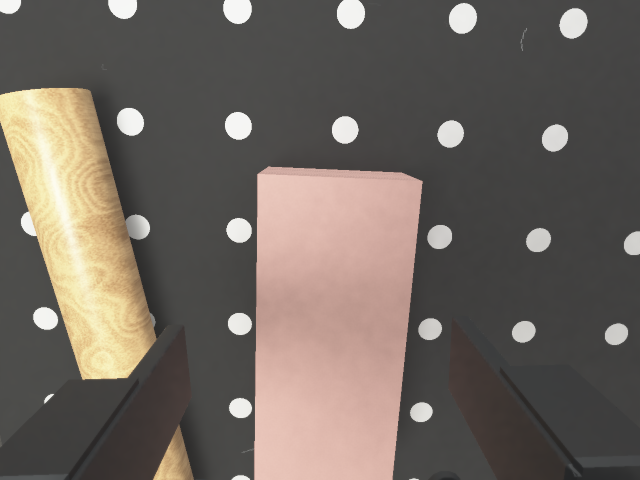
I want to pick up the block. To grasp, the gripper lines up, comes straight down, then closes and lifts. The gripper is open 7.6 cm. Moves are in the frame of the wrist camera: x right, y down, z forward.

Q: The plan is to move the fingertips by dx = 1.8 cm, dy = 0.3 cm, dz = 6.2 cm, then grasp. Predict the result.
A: A finger hits the block on the way in.

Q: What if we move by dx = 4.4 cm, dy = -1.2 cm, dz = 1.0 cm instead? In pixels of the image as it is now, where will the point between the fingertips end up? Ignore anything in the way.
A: [457, 308]

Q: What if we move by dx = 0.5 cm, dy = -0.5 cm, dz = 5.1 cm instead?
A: [331, 310]
